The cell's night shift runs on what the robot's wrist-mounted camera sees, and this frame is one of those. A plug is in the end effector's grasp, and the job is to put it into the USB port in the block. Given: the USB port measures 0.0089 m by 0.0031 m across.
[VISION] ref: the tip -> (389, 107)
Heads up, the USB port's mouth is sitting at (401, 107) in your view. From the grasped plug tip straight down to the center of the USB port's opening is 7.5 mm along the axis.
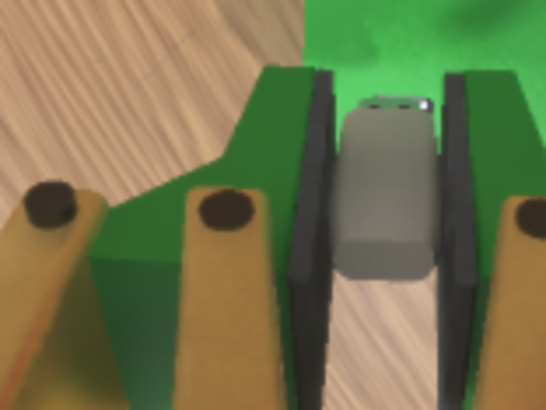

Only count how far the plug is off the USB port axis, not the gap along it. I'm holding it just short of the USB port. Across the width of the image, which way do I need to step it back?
To the right.

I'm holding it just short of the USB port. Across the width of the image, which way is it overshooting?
To the left.

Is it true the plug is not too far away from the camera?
Yes

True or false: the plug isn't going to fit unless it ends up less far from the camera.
False
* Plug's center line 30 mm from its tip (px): (385, 212)
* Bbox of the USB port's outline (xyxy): [368, 95, 434, 118]
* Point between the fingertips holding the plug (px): (387, 154)
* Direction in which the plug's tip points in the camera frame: [0.03, -0.25, 0.97]
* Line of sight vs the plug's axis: 20°
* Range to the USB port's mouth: 12.8 cm
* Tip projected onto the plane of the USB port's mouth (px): (389, 88)
